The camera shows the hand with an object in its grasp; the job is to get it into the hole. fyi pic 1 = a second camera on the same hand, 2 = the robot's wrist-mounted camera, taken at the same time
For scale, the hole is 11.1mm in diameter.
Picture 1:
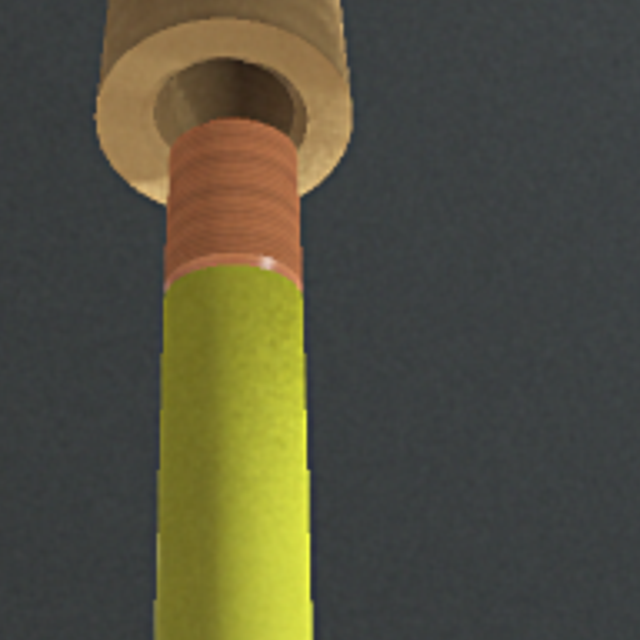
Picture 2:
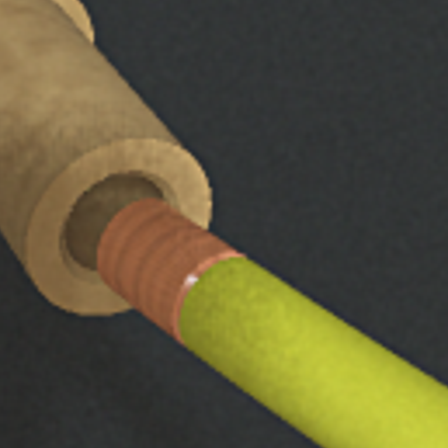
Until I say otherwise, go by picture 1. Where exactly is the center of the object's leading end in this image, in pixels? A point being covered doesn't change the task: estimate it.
[233, 148]
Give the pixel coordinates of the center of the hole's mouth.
[223, 122]
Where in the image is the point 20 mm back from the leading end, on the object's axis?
[233, 381]
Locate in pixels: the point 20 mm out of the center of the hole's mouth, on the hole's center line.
[223, 313]
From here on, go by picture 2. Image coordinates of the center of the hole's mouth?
[120, 229]
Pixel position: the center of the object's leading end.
[132, 241]
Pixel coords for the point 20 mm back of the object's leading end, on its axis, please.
[269, 339]
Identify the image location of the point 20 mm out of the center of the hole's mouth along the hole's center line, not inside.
[216, 349]
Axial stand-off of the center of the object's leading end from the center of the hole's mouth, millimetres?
3 mm
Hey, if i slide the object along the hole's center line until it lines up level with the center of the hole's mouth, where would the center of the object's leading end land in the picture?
[118, 223]
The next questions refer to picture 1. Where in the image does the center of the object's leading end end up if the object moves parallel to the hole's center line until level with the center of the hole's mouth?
[233, 123]
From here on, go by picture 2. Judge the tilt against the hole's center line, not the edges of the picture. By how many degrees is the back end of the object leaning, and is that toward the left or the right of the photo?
11°, toward the right.
